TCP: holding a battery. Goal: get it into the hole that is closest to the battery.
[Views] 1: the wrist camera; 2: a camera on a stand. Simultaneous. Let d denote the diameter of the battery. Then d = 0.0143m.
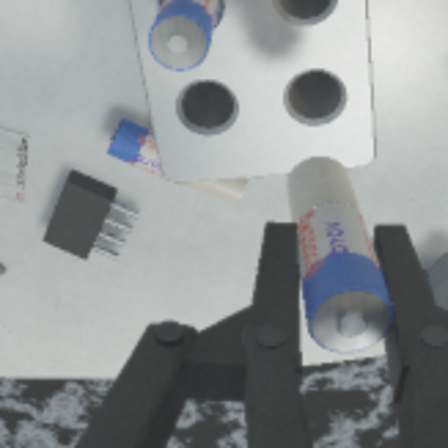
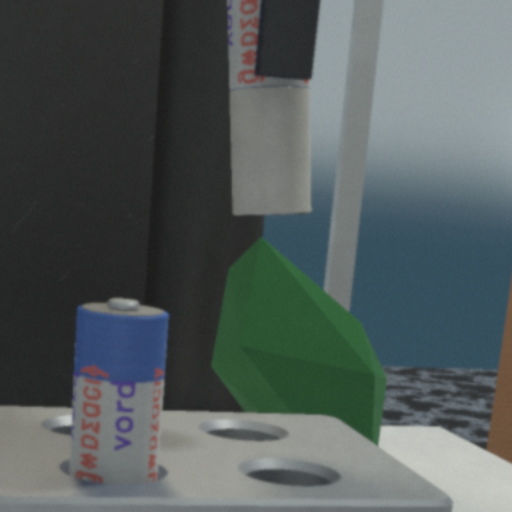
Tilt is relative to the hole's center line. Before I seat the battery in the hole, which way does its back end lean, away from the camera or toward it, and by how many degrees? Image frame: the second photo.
Away from the camera, by 2 degrees.
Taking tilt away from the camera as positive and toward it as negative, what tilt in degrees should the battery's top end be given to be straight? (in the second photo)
-2°
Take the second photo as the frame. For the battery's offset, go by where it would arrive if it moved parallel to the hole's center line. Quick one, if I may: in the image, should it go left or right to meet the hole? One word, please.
left
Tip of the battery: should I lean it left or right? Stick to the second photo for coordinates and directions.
Left.
